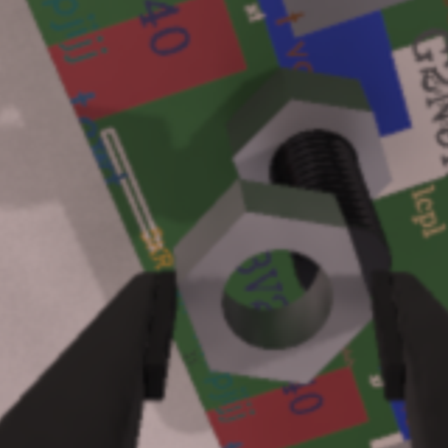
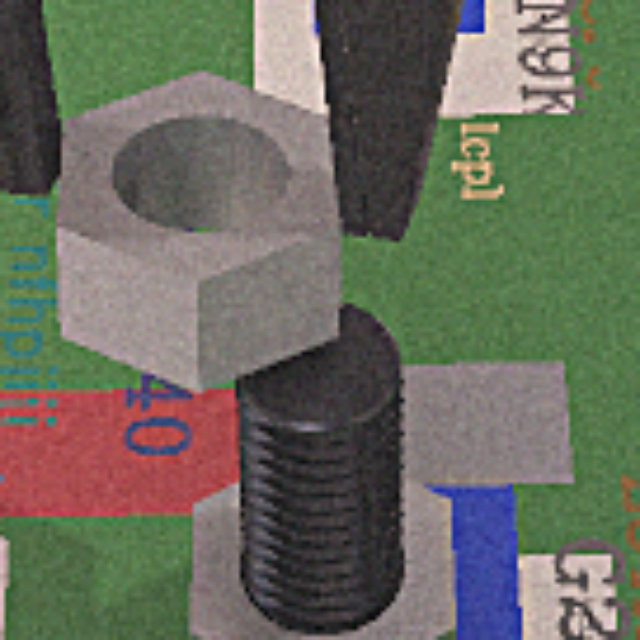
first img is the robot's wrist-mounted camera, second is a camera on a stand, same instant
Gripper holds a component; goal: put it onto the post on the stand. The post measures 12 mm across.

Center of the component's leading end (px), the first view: (268, 261)
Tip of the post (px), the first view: (344, 268)
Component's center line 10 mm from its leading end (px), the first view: (277, 299)
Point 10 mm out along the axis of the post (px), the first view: (360, 317)
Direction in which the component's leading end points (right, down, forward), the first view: [-0.11, -0.39, 0.91]
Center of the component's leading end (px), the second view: (201, 285)
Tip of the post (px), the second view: (319, 361)
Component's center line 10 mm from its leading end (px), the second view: (200, 174)
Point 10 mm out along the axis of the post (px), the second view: (317, 268)
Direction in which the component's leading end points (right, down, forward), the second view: [-0.01, 0.84, 0.54]
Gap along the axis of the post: 1.8 mm
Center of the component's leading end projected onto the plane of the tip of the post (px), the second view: (201, 301)
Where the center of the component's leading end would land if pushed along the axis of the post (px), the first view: (266, 253)

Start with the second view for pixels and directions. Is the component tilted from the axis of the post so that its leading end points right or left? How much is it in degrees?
Left, 2°

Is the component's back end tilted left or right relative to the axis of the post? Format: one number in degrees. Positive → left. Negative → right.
-2

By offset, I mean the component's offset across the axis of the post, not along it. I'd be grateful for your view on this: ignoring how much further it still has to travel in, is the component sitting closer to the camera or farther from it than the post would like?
farther

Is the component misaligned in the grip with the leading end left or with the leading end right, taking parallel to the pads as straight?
Left

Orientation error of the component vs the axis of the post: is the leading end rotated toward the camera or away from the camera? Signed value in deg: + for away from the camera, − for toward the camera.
-9

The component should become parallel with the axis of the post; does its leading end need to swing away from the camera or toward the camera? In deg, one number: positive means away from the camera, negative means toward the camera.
+9

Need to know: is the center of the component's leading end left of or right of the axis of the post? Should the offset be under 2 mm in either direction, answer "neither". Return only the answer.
Left

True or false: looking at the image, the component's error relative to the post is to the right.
False
